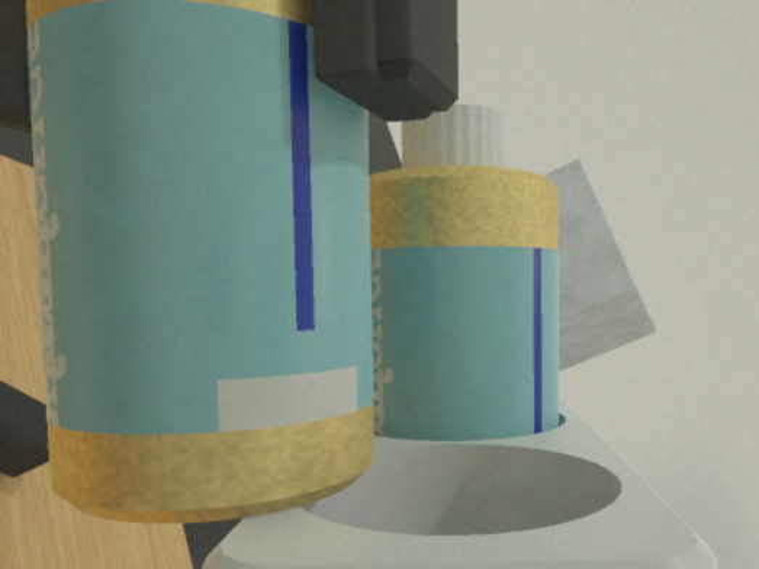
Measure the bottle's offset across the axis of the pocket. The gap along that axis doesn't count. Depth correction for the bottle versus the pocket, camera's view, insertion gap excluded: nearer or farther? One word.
nearer

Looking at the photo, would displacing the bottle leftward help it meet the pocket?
No

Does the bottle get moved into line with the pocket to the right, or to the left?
right

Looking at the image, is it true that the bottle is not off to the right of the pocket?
Yes
